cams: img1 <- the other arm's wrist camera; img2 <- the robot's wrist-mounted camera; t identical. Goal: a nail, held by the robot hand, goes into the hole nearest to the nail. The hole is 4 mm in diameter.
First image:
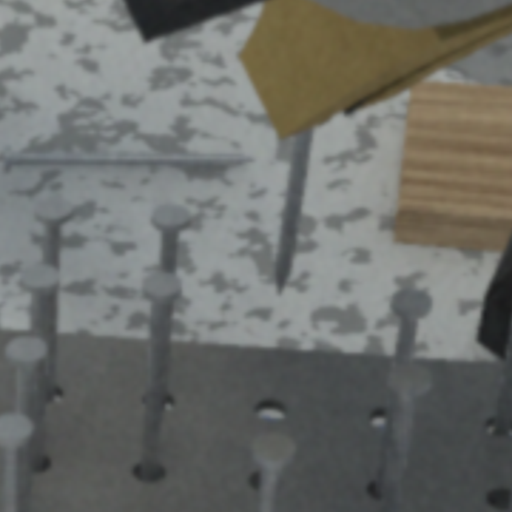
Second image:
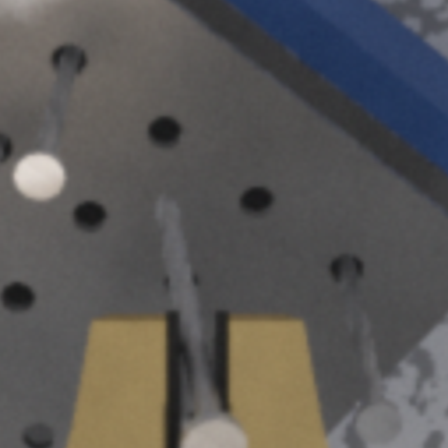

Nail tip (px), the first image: [279, 294]
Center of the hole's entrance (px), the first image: [271, 409]
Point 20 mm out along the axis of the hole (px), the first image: [285, 272]
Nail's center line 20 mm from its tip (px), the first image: [303, 137]
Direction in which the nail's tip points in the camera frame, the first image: [0.00, 0.79, 0.62]
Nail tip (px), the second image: [163, 193]
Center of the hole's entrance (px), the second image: [164, 132]
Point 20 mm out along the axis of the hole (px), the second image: [159, 223]
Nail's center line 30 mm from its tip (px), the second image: [197, 360]
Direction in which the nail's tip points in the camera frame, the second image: [-0.11, -0.20, 0.97]
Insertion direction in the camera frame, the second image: [0.00, -0.27, 0.96]
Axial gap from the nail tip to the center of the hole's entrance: 16.2 mm
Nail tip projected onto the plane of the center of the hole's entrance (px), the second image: [167, 123]
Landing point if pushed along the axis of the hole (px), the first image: [267, 403]
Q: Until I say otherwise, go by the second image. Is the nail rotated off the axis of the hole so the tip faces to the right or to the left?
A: Left
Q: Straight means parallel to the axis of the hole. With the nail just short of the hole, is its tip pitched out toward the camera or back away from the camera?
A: Back away from the camera
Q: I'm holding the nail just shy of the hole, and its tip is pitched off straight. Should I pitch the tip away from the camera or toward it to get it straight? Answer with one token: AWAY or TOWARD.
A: TOWARD
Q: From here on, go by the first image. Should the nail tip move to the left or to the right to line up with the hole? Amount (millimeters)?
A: Right, 0.5 mm
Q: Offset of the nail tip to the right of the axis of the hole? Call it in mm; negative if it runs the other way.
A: -0.5
